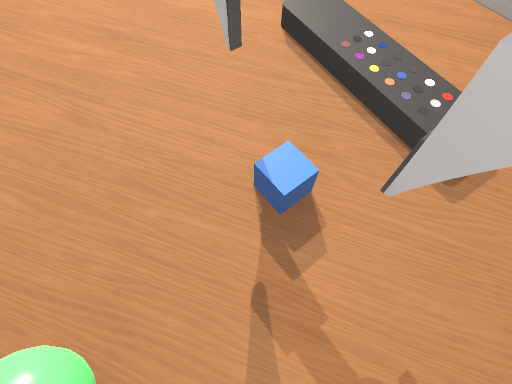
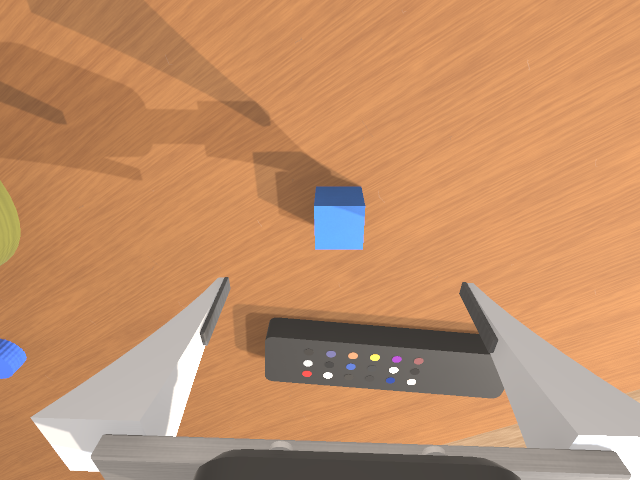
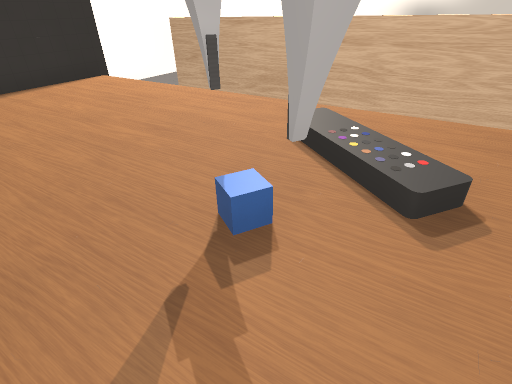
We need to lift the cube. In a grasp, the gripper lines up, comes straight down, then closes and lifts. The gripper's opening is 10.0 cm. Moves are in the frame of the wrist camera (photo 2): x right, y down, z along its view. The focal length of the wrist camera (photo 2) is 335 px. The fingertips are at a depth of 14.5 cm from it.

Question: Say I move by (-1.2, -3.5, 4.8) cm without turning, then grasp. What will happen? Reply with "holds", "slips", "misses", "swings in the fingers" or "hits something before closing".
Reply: holds

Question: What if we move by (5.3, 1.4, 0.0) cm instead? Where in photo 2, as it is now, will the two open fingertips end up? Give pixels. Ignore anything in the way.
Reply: (349, 313) and (582, 319)

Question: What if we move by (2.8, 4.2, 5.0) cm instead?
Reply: (300, 342) and (472, 346)

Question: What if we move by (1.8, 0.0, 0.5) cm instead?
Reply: (273, 281) and (496, 285)

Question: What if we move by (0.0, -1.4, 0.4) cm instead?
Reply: (232, 250) and (456, 255)

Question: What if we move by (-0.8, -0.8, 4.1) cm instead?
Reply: (235, 259) and (414, 262)

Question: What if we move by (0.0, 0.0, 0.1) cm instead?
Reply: (230, 281) and (459, 286)

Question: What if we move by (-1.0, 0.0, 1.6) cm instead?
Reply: (218, 278) and (425, 282)

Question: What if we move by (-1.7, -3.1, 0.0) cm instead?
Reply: (190, 211) and (420, 215)
